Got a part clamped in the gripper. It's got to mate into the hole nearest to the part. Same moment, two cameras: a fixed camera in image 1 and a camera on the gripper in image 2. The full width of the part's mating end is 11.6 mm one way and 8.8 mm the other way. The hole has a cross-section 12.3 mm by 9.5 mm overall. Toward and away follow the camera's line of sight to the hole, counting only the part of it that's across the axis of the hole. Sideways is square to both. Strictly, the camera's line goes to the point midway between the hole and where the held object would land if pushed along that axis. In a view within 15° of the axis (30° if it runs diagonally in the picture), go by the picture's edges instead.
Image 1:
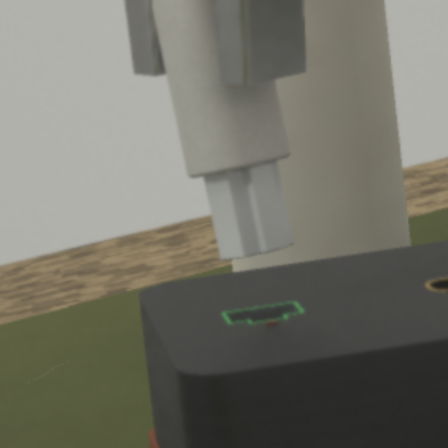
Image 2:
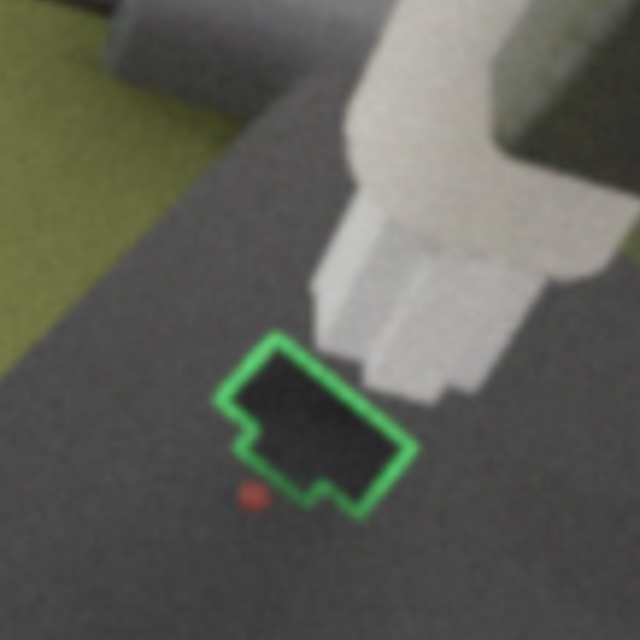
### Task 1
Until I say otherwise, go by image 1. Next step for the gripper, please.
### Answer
Tilt the part's top 5 deg right and 8 deg to the near side, pivoting on its tip. Roll it 31 deg clockwise, as seen from its top. Shift the part 2.9 mm to the near side. Then push it straight in.
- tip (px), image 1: (258, 252)
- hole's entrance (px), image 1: (262, 312)
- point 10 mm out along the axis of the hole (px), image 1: (256, 255)
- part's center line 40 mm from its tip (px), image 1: (210, 28)
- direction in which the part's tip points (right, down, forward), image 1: [0.21, 0.97, -0.10]
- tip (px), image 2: (393, 337)
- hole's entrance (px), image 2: (316, 423)
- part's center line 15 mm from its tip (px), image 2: (478, 186)
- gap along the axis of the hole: 9.9 mm
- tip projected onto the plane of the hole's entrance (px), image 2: (345, 407)
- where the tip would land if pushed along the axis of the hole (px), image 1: (264, 308)
